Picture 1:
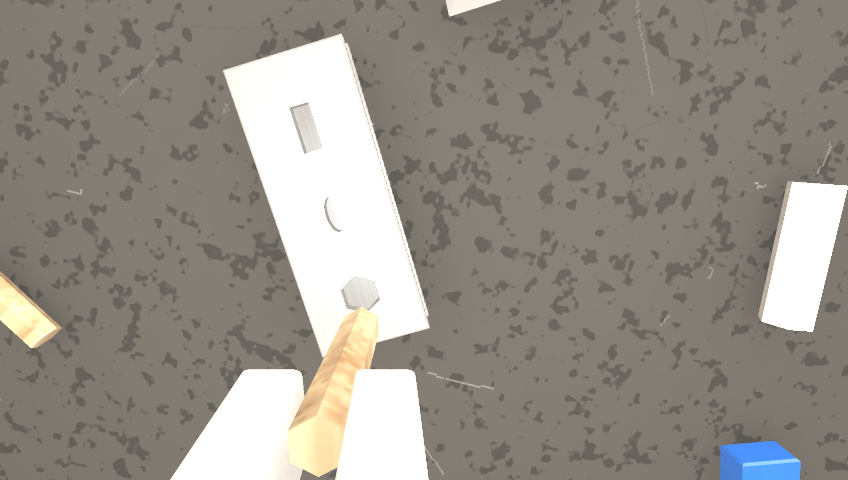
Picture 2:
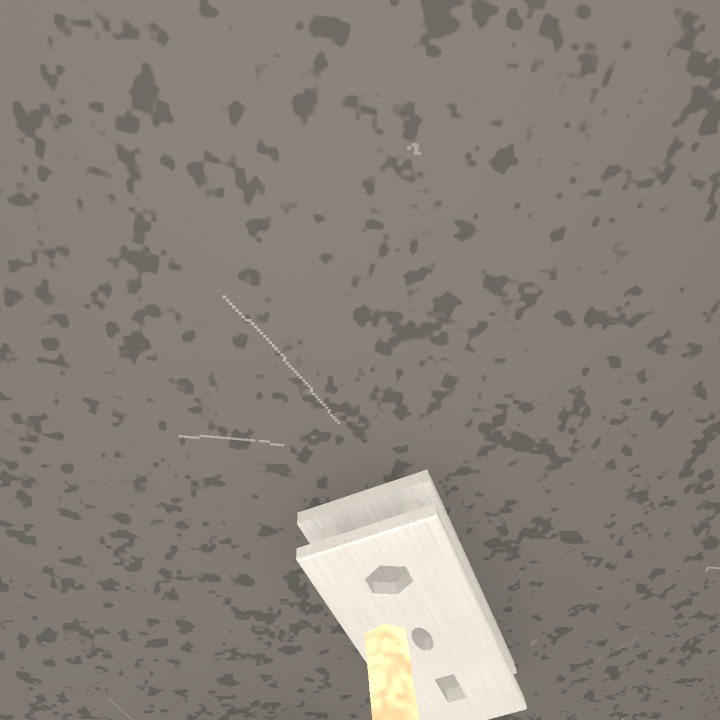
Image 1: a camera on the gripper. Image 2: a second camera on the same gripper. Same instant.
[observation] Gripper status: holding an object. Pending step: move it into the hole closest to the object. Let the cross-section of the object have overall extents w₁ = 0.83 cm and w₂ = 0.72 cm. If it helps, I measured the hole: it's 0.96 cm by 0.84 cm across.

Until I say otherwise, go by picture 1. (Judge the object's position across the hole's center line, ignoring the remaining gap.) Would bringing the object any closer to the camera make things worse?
No
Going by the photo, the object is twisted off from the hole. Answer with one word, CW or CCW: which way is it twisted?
CW
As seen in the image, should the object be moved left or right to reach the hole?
Left
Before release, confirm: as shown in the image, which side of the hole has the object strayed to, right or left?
Right
